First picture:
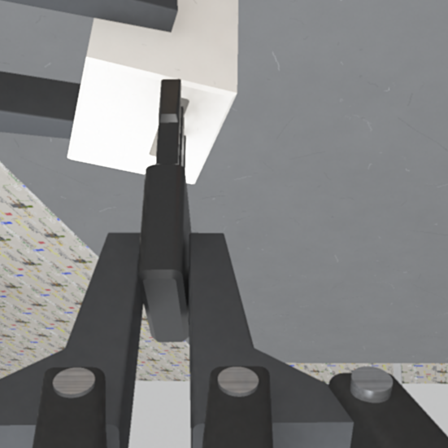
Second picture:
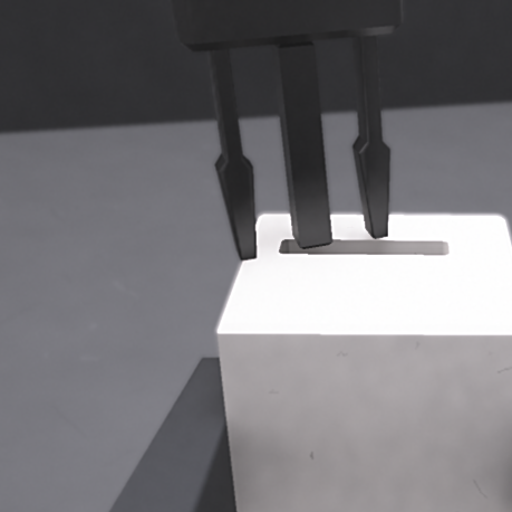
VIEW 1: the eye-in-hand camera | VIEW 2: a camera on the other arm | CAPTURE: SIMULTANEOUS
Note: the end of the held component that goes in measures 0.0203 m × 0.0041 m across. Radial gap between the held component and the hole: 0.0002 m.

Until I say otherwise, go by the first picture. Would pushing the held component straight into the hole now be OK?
Not yet. Swing the held component's rear end 3° to the far side, pivoting on its tip. Twist it 19° clockwise, as seen from its rear end. Move the held component 1 mm left and 6 mm to the far side. Then slide it straight in.
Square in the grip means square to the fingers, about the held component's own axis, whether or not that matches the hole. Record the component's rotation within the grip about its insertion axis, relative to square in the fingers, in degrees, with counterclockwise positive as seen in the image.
+4°
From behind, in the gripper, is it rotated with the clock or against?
against
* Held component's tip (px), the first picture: (174, 111)
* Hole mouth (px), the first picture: (168, 128)
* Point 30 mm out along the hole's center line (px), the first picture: (157, 246)
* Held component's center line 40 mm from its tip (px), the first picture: (167, 275)
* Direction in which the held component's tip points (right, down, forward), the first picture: [0.00, -0.80, 0.60]
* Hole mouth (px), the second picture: (365, 247)
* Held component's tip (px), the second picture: (312, 242)
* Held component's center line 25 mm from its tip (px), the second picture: (291, 28)
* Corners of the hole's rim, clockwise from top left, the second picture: (282, 238), (448, 240), (450, 255), (277, 254)
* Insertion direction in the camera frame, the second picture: [-0.03, 0.87, 0.50]
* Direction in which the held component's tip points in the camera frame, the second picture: [0.02, 0.88, 0.48]
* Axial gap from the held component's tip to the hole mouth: 1 mm
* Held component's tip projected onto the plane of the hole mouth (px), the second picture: (313, 247)
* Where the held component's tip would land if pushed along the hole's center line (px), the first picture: (174, 109)
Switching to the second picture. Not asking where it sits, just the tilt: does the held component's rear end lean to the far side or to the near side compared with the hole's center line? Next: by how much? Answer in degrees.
Far side, 1°
